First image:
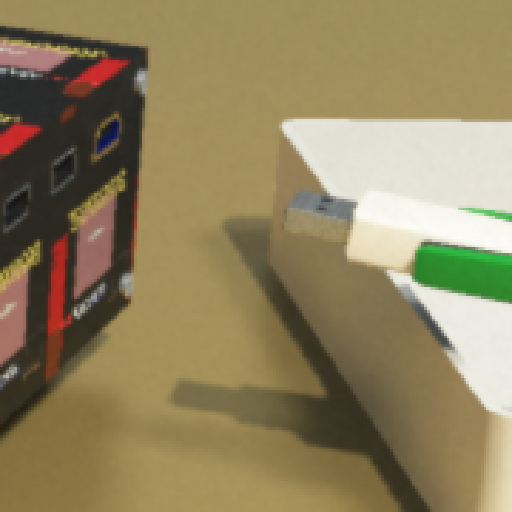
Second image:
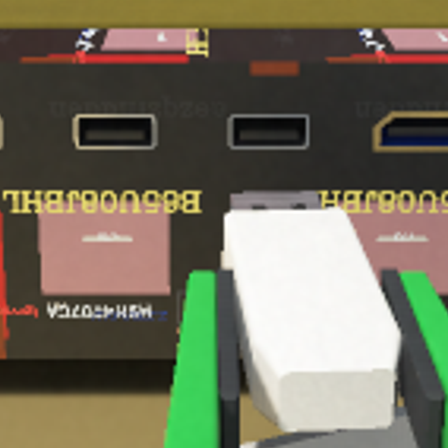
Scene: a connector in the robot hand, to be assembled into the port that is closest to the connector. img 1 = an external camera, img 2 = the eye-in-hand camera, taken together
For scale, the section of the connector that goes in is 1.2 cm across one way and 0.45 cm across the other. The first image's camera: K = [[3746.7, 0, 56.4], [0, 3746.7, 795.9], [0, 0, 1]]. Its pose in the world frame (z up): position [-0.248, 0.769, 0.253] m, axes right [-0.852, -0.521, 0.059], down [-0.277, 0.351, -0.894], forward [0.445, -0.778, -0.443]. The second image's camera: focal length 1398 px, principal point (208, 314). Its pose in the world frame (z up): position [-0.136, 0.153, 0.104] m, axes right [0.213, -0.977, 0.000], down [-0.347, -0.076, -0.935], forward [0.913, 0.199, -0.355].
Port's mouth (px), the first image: (63, 170)
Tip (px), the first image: (290, 209)
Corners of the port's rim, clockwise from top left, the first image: (52, 166), (74, 149), (73, 174), (51, 192)
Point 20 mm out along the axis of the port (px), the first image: (166, 187)
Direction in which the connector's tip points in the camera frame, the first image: [-0.96, -0.25, 0.15]
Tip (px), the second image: (272, 206)
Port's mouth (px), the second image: (269, 131)
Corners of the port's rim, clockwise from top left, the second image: (231, 117), (306, 117), (305, 146), (231, 146)
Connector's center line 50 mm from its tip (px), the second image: (332, 386)
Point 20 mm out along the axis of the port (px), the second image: (274, 162)
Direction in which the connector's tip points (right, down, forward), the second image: [-0.08, -0.44, 0.89]
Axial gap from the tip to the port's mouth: 44.0 mm
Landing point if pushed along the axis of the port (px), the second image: (261, 131)
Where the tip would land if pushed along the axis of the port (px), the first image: (61, 172)

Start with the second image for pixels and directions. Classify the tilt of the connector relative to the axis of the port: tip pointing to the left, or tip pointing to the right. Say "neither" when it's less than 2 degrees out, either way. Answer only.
Left

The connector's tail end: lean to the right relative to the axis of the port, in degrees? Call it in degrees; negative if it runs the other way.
+5

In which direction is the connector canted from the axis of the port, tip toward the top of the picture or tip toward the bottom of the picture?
Up

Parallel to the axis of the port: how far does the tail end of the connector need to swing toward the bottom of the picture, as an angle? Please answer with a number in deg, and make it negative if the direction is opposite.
-6

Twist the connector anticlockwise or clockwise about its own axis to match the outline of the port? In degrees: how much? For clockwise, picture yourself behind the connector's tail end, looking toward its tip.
0 degrees

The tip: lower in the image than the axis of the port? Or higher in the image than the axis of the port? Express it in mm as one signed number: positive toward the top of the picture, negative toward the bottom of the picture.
0.0
